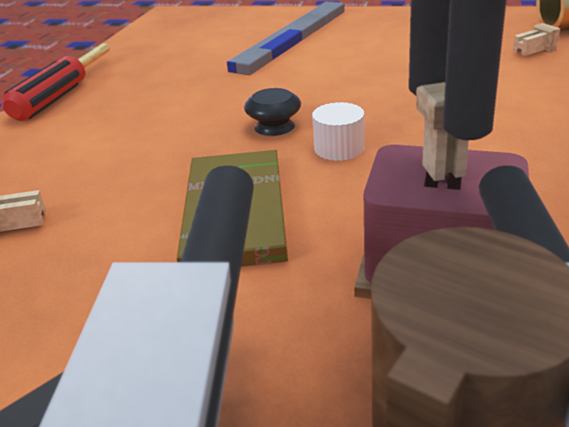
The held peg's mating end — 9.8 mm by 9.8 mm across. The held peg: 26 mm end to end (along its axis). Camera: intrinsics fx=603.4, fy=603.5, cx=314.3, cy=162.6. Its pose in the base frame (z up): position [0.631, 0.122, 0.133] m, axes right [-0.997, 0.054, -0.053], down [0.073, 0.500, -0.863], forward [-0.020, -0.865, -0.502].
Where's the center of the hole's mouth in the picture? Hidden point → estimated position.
(443, 179)
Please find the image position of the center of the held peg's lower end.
(443, 170)
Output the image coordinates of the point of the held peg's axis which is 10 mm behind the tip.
(445, 141)
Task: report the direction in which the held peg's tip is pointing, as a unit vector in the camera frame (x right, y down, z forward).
[0.05, 0.86, 0.50]
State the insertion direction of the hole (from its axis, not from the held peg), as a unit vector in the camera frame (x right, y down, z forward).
[0.05, 0.86, 0.50]
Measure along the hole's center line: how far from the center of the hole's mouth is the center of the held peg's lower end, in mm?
3 mm
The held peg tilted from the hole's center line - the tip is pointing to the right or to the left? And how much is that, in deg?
0.0 degrees
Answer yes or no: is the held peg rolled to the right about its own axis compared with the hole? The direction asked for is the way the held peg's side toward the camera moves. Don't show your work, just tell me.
Yes
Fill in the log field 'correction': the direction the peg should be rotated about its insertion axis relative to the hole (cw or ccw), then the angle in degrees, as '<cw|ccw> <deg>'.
cw 26.3
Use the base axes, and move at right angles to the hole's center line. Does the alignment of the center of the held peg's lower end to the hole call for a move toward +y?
Yes
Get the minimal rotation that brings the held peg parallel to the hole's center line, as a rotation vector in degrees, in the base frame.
[0, 0, 0]
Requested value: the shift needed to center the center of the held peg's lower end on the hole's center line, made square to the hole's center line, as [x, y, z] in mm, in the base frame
[0.2, 0.8, 0.0]
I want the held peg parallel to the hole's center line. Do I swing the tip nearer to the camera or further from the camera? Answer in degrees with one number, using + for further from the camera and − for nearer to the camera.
0.0
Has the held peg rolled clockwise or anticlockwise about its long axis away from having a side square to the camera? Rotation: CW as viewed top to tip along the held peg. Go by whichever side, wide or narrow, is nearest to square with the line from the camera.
Anticlockwise
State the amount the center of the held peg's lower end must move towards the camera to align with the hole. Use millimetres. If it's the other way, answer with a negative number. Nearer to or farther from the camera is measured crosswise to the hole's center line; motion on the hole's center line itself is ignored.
1
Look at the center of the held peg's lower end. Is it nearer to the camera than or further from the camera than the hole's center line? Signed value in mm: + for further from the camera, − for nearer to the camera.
1
